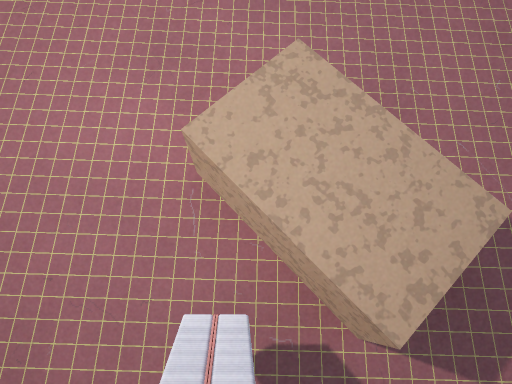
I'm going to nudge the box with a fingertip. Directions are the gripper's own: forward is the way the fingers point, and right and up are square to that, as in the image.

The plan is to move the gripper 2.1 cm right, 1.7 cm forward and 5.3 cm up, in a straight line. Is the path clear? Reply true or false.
false

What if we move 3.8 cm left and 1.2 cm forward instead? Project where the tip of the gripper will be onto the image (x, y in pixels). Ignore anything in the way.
(110, 300)

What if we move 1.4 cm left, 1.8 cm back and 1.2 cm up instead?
(152, 353)
